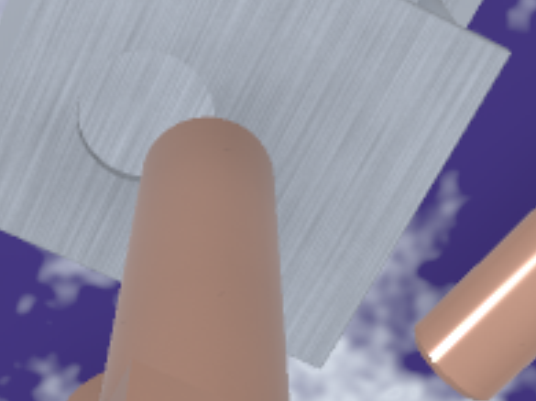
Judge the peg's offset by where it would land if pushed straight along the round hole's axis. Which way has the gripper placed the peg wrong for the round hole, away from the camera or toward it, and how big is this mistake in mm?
Away from the camera, 10.8 mm.
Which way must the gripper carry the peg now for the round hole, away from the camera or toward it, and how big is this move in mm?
Toward the camera, 10.8 mm.
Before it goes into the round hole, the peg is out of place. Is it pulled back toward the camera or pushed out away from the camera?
Pushed out
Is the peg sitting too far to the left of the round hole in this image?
No
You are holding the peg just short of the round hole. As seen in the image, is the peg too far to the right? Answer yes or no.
Yes
